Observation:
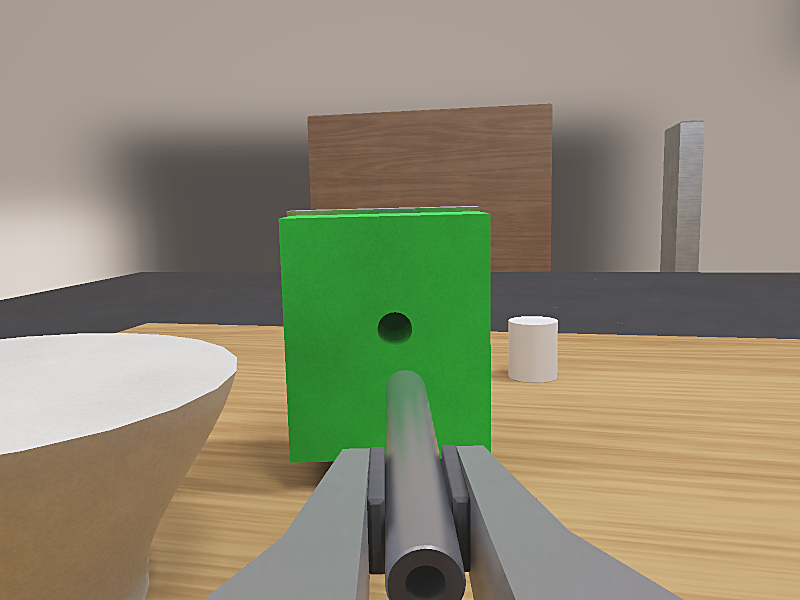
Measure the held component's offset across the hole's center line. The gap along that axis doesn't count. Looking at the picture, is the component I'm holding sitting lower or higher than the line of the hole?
lower

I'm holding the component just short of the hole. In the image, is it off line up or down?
down

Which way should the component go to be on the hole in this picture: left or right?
left
